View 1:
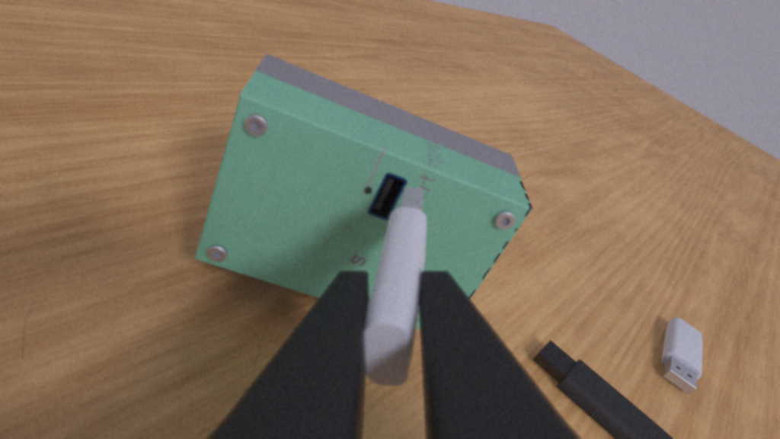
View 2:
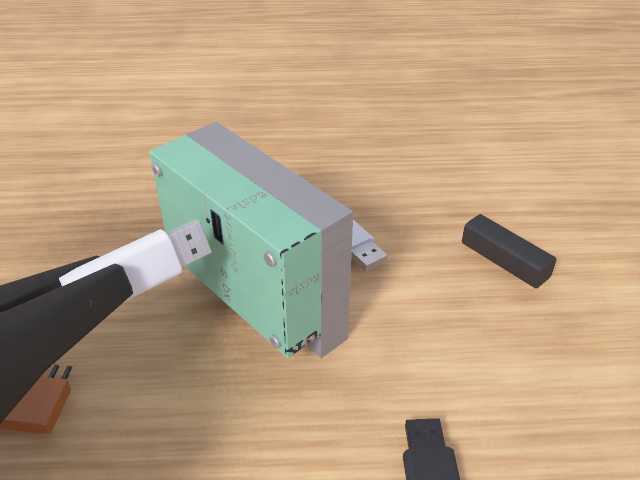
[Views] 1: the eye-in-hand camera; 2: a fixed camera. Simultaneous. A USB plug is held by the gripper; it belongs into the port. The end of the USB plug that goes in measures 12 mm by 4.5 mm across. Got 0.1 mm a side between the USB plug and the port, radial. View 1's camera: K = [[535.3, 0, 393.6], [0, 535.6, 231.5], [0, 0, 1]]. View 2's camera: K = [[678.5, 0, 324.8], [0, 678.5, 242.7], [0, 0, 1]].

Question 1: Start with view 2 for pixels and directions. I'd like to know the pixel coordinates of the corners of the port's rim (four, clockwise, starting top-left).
(211, 210), (219, 217), (222, 243), (214, 237)
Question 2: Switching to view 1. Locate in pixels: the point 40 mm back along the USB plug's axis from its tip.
(392, 325)
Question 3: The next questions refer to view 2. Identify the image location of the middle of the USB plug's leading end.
(203, 235)
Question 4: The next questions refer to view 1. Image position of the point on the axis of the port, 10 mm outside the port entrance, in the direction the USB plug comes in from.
(386, 218)
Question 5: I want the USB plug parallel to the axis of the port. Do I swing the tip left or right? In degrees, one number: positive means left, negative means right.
7.1
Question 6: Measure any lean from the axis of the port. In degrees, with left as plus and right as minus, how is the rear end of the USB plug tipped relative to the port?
+7.1°
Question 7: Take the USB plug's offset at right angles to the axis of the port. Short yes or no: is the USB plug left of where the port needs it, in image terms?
No
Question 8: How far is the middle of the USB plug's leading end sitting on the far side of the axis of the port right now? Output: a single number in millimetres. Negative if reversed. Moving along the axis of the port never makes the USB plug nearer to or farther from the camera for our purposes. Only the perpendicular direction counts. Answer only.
-1.8
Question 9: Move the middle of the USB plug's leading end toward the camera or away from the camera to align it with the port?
Away
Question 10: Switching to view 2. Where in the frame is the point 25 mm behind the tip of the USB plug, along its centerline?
(136, 268)
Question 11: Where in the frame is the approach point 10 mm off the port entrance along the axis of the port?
(193, 239)
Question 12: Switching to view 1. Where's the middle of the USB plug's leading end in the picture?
(413, 208)
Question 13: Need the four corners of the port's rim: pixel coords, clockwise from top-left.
(387, 174), (405, 180), (386, 218), (369, 212)
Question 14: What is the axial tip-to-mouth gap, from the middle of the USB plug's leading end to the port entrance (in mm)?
8.7 mm
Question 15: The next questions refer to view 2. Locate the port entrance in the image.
(217, 227)
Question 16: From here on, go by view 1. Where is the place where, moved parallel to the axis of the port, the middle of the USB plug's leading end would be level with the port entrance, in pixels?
(412, 190)
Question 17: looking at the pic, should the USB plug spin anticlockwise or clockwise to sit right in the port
clockwise
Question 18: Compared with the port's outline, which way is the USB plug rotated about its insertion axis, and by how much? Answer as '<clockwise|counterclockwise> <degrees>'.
counterclockwise 23.4
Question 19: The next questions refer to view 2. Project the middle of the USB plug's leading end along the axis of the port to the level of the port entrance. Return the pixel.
(224, 224)
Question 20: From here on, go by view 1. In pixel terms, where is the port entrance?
(387, 197)
